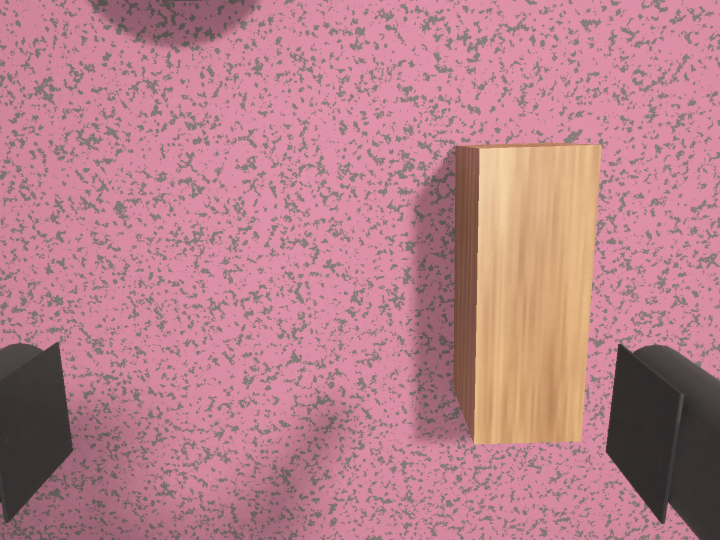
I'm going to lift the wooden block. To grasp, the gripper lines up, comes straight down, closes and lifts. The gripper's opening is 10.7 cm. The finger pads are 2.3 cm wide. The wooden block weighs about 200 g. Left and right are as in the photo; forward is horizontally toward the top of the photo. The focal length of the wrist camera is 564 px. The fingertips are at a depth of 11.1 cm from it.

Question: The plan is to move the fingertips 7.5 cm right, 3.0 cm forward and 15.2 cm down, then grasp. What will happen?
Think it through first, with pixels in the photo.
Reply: Open fingertips: [399, 179] and [638, 180]
Their height above the table: 2.5 cm
Way in: clear.
The fingers overlap it by 3.1 cm from their tips.
Width at the pads: 4.7 cm
Once gripped, the pads press on it head-on.
Weight: about 200 g
Center of mass: [515, 286], 4.9 cm horizontally from the middle of where it's gripped
The pads can hold that.
Answer: It's held firmly, and lifts cleanly.

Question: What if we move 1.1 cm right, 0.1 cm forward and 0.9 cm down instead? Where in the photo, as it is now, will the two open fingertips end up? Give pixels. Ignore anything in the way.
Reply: [140, 376] and [646, 377]

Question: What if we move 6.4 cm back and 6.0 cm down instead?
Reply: [183, 493] and [511, 493]
